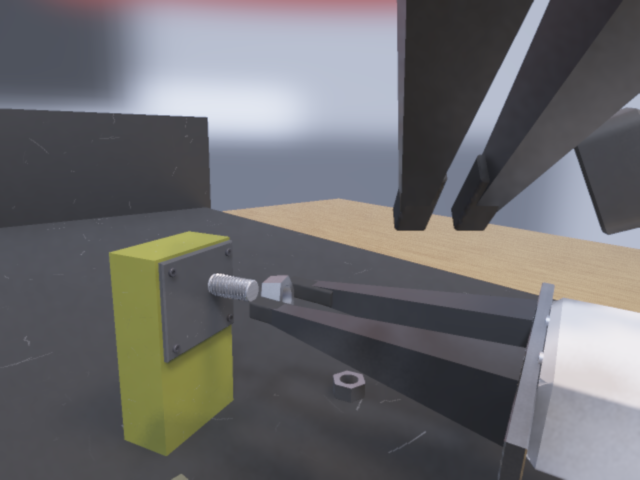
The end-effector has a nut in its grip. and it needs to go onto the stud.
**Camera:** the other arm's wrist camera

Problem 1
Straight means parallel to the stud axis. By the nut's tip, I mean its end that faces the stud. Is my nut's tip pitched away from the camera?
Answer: No.
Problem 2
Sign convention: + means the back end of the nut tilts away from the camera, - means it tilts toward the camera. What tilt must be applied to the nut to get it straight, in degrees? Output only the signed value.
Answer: -5
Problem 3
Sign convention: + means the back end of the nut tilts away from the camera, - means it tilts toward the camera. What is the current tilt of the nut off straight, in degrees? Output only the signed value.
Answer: +5
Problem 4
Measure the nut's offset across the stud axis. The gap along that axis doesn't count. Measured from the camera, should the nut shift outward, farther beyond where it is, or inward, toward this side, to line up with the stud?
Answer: Inward
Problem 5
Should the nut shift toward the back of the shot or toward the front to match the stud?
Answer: Toward the front
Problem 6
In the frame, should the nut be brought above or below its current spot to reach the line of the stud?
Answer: Above
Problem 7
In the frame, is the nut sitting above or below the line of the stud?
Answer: Below
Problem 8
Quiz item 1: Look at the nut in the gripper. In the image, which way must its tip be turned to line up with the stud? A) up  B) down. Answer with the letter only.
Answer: A
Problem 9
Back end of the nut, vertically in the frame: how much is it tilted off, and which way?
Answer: 10°, up
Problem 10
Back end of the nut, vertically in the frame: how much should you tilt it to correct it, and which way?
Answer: 10°, down
